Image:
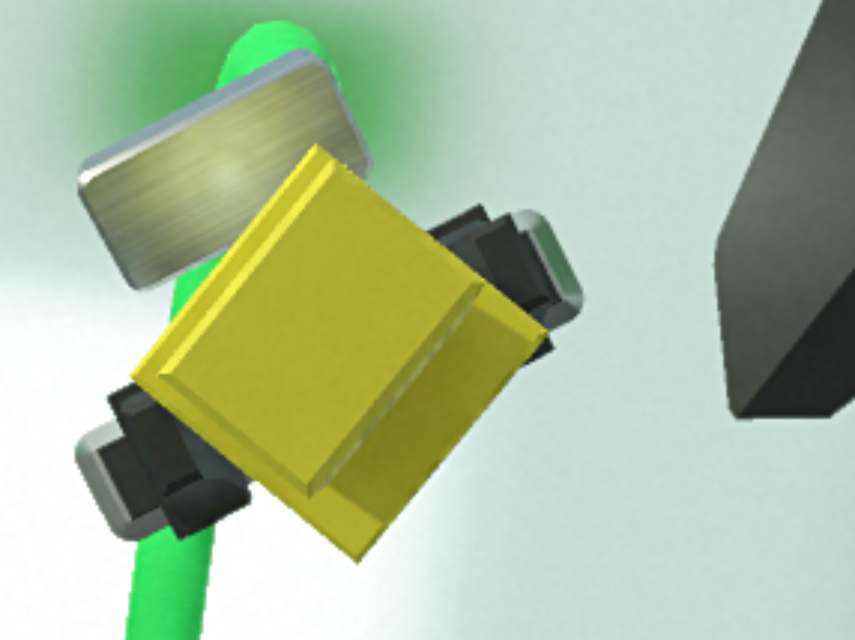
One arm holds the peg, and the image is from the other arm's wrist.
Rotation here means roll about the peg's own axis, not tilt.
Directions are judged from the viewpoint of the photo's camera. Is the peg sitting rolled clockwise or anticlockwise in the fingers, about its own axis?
Anticlockwise
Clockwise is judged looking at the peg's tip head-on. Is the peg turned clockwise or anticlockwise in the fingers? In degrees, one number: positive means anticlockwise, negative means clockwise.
24
